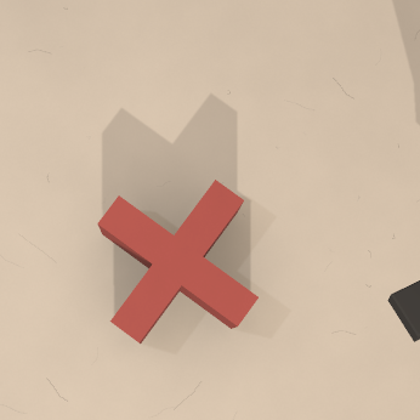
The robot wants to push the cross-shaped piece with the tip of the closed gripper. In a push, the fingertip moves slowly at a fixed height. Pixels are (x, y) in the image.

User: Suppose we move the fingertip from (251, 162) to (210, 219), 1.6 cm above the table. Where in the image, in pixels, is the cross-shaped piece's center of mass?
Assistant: (176, 264)

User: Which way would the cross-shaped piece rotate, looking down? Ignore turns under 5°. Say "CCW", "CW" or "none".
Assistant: none
